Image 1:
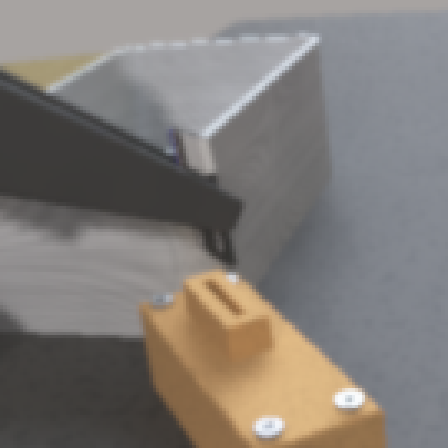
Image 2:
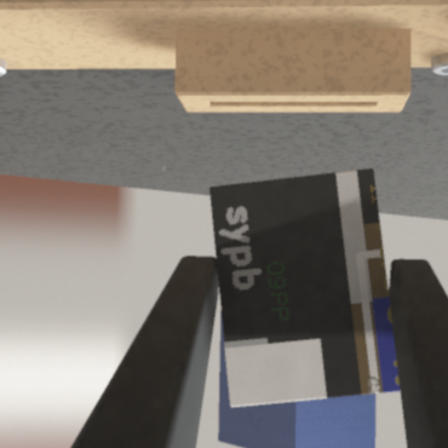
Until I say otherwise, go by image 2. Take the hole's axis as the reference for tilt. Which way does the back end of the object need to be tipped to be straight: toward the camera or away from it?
The back end needs to be tipped away from the camera.
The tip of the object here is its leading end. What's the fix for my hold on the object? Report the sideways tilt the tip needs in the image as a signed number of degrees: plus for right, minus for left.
7°
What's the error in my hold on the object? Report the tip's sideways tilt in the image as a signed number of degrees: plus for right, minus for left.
-7°
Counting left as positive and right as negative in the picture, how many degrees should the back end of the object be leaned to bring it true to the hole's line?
7°
